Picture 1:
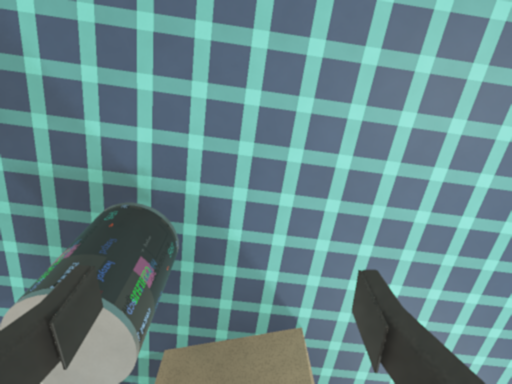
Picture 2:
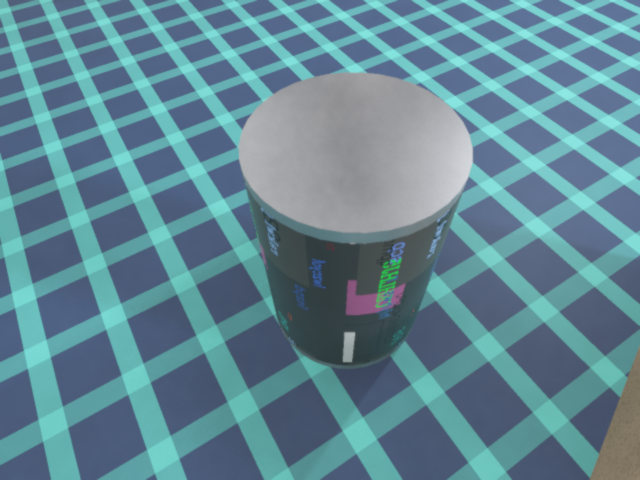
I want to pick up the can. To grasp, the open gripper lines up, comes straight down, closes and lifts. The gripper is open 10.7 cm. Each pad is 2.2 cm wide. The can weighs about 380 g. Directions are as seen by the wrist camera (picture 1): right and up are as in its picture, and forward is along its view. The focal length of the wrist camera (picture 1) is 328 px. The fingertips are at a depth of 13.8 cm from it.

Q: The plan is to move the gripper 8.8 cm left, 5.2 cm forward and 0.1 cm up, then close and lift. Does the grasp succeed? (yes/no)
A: no

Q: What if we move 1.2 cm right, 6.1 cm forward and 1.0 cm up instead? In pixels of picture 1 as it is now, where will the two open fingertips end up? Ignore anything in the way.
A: (168, 241) and (344, 243)

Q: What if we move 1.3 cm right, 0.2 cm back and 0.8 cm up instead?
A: (127, 269) and (386, 272)

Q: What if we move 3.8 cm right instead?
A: (189, 286) and (444, 290)

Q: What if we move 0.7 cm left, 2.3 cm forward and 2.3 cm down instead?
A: (107, 320) and (326, 322)
